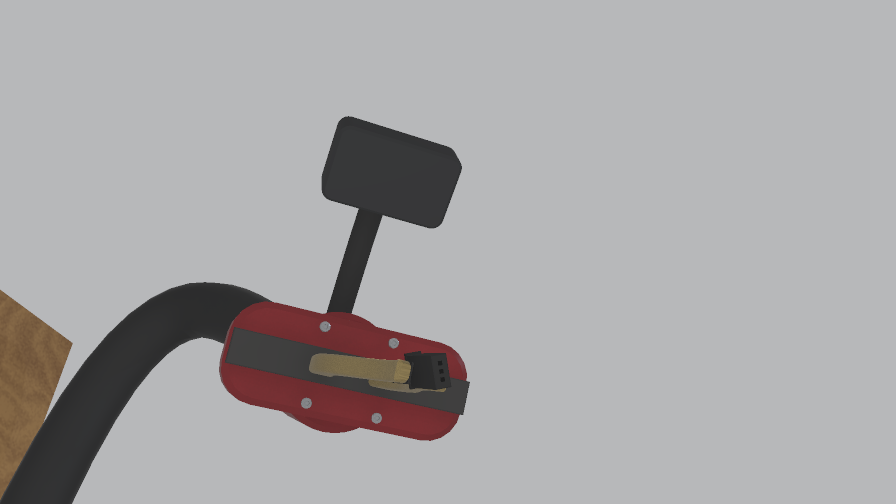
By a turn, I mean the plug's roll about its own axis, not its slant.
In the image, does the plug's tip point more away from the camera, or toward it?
Toward
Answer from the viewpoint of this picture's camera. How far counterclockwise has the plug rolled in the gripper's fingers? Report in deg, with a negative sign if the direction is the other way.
22.4
